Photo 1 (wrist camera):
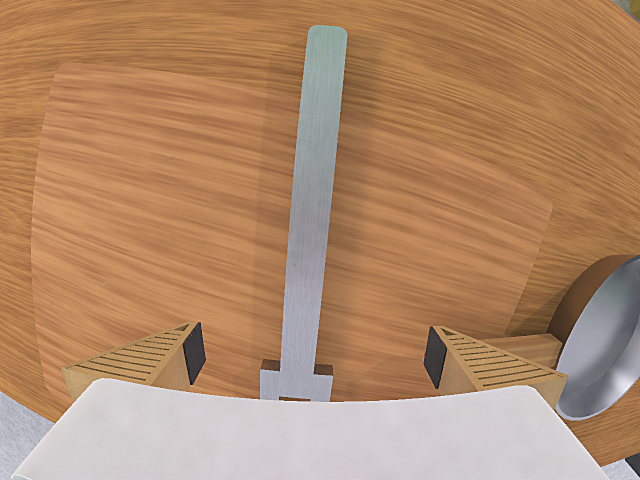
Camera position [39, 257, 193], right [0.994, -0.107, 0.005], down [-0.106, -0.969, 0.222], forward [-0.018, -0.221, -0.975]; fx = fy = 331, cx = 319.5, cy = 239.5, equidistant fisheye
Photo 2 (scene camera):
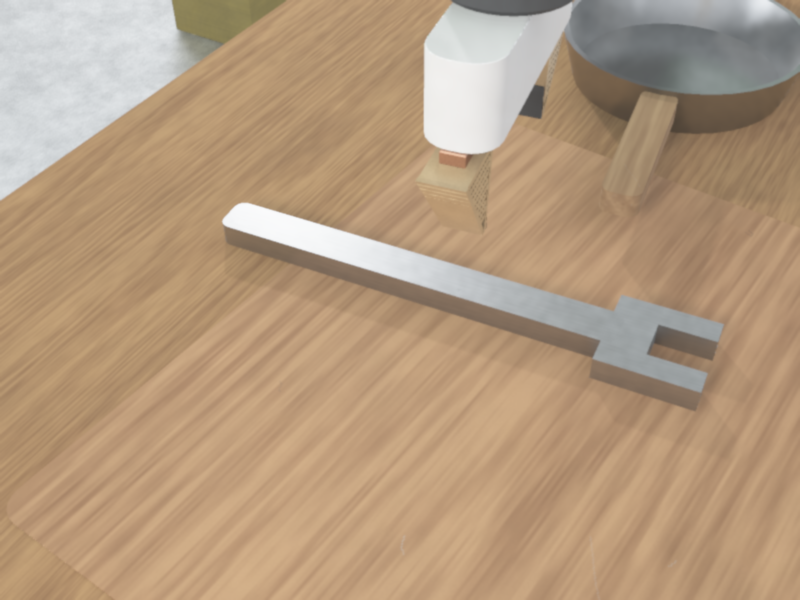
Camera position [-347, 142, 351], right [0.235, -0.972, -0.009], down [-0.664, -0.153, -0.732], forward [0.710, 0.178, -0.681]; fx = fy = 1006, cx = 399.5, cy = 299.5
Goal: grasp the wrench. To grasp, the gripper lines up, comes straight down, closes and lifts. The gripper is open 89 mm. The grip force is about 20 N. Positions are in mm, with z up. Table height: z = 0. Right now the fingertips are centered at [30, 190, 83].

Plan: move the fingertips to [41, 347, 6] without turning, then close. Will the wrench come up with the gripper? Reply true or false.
false
